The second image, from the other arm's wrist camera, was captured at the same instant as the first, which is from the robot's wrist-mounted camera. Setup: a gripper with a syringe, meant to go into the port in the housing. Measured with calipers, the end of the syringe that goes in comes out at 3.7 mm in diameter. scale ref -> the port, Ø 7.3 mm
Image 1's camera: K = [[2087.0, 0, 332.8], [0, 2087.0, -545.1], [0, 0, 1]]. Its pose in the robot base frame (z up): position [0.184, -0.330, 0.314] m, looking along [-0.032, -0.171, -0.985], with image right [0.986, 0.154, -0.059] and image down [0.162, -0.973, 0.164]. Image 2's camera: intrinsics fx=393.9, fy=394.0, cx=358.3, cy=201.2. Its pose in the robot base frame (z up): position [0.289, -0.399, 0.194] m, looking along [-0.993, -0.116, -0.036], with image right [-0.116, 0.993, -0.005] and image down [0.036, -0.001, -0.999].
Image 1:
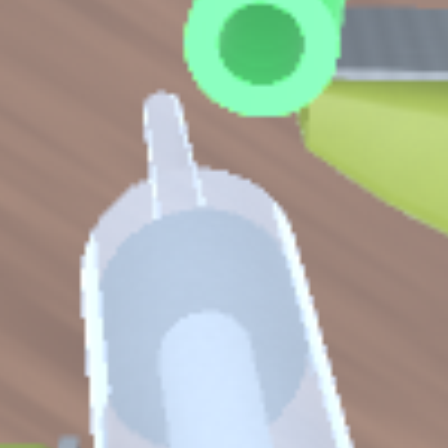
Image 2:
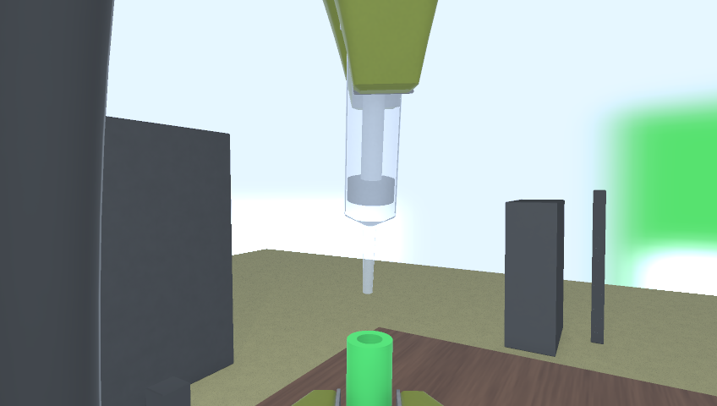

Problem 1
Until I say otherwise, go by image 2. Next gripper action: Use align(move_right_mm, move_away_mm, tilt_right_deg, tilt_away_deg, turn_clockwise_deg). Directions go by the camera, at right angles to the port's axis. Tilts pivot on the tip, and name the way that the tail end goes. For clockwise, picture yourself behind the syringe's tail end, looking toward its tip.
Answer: align(0.8, -6.7, -1, 12, 0)
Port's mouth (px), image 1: (261, 44)
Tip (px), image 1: (161, 109)
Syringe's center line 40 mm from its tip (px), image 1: (214, 410)
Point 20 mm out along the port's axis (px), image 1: (236, 159)
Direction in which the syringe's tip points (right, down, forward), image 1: [-0.16, -0.14, 0.98]
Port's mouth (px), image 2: (369, 338)
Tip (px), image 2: (367, 291)
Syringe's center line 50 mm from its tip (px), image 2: (373, 120)
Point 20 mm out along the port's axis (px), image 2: (370, 268)
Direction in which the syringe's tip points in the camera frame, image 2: [-0.02, 0.97, 0.25]
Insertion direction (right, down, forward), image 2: [-0.01, 1.00, 0.04]
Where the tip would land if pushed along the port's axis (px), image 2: (366, 330)
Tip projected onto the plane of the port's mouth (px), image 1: (180, 46)
